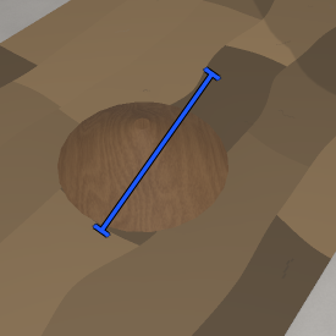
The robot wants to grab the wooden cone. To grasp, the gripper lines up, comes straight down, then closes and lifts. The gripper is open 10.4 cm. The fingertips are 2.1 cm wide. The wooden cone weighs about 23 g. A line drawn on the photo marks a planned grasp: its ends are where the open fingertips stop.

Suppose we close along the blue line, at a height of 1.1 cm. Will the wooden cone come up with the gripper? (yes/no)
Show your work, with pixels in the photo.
Open fingertips: (101, 230) and (212, 73)
Way in: clear.
The fingers overlap it by 1.2 cm from their tips.
They meet a corner or a slope.
That's too steep for friction to hold.
Answer: no
